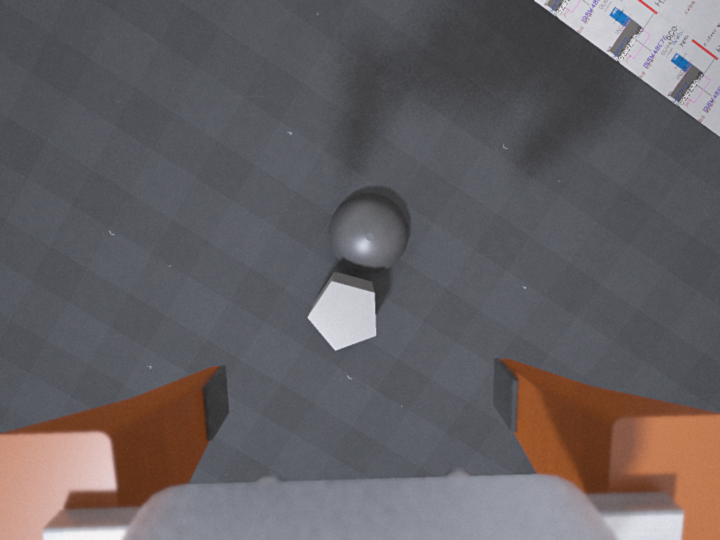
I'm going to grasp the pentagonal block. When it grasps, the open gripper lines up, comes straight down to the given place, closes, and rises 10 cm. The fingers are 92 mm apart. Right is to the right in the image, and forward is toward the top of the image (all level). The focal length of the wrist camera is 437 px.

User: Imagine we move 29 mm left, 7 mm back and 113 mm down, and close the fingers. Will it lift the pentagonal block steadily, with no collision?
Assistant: Yes
